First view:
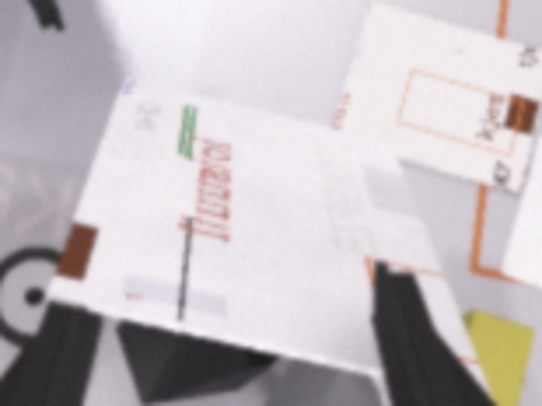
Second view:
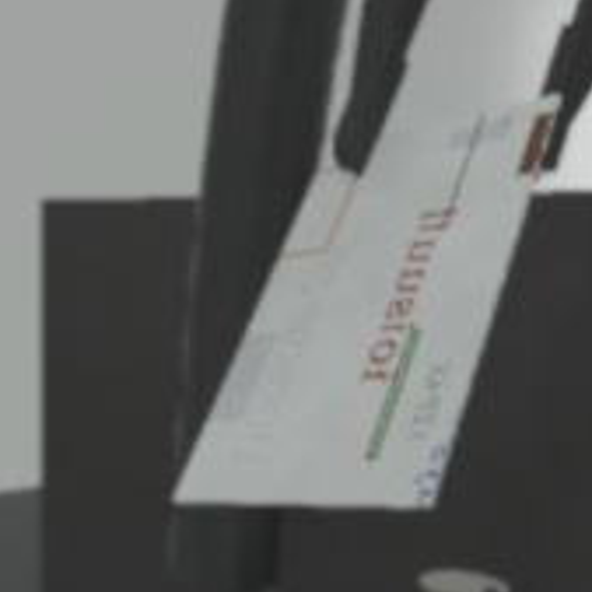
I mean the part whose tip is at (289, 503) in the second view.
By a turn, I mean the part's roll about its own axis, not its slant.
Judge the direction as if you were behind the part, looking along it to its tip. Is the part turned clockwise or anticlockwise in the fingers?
Clockwise
